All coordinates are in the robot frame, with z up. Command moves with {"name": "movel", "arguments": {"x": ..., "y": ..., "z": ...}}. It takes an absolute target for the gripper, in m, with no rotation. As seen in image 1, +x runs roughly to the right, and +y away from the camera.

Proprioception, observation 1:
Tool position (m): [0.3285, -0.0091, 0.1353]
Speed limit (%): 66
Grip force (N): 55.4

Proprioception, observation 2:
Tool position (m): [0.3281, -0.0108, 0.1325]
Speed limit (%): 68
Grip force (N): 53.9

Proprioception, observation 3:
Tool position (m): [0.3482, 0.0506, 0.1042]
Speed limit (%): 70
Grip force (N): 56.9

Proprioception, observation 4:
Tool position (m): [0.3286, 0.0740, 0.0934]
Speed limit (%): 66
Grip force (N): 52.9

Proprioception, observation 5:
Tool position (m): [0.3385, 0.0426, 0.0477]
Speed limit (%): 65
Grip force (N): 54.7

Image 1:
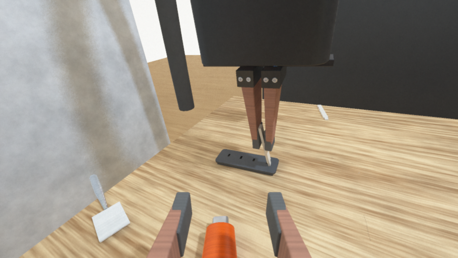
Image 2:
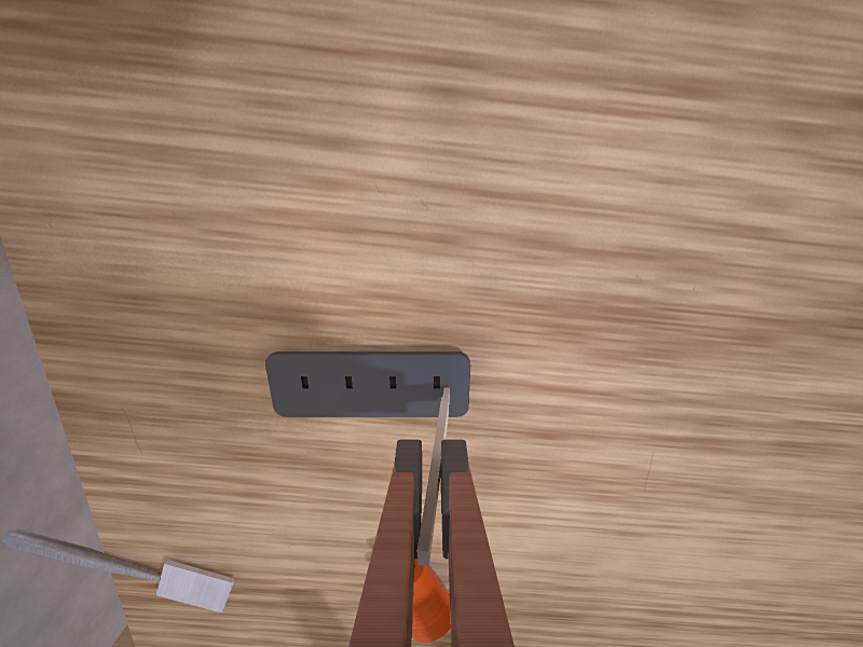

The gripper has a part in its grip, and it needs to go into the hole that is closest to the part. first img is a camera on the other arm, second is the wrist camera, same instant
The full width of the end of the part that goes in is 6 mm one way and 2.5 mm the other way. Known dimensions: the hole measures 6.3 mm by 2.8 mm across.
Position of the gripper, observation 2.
[0.3281, -0.0108, 0.1325]
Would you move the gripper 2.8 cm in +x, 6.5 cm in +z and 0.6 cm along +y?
{"name": "movel", "arguments": {"x": 0.3665, "y": 0.0486, "z": 0.1127}}
